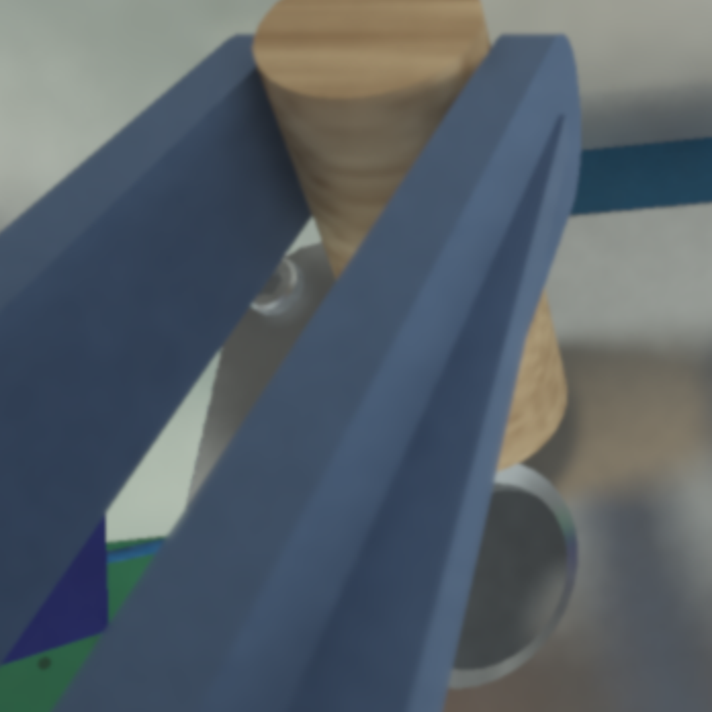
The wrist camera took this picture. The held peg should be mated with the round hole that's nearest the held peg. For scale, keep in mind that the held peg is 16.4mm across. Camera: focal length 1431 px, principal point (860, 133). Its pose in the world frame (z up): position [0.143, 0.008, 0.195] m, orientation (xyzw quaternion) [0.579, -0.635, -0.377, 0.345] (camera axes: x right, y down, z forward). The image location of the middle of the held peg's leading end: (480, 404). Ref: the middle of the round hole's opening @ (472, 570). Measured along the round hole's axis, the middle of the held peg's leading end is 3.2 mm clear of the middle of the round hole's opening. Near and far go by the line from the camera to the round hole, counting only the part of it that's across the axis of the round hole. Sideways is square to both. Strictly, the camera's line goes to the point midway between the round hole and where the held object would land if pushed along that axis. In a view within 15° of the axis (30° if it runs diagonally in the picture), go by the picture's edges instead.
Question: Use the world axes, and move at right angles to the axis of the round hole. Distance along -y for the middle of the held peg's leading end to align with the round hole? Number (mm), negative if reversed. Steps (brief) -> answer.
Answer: Move down in the image ≈ 13.0 mm, along [-0.06, 0.48, 0.87]
Move farther from the camera ≈ -7.0 mm, along [-0.10, 0.87, -0.49]
y: 13.0 × 0.48 + -7.0 × 0.87 = 0.2 mm
=> -0.2
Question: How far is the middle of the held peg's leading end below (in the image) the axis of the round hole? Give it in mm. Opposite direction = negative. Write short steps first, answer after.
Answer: Tip at (480, 404), round hole at (472, 570)
Gap along the axis ≈ 3.2 mm
Pushed straight in, it lands at (494, 414)
Its miss has a component of 145.1 px up in the image
Scale that way ≈ 11.19 px/mm
Offset = 145.1 / 11.19 = 13.0 mm
=> -13.0
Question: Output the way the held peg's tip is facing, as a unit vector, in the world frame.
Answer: [-0.94, 0.09, 0.33]
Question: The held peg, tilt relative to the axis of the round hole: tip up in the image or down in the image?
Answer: down
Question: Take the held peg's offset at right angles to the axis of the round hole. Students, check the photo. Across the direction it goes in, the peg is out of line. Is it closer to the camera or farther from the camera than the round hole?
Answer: Farther
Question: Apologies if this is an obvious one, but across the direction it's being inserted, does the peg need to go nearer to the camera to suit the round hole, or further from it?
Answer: nearer
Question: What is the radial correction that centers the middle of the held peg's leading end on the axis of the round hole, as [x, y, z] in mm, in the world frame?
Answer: [0.0, 0.2, 14.7]
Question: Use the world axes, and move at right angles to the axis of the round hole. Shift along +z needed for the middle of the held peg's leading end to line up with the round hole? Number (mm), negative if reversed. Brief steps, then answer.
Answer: Move down in the image ≈ 13.0 mm, along [-0.06, 0.48, 0.87]
Move farther from the camera ≈ -7.0 mm, along [-0.10, 0.87, -0.49]
z: 13.0 × 0.87 + -7.0 × -0.49 = 14.7 mm
=> 14.7
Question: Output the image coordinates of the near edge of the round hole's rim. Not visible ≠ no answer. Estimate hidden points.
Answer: (543, 613)
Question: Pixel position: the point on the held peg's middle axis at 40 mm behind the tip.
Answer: (386, 83)
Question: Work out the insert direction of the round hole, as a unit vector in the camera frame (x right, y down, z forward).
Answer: [0.20, 0.47, 0.86]
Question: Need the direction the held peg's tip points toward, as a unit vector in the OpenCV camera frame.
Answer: [0.00, 0.74, 0.67]
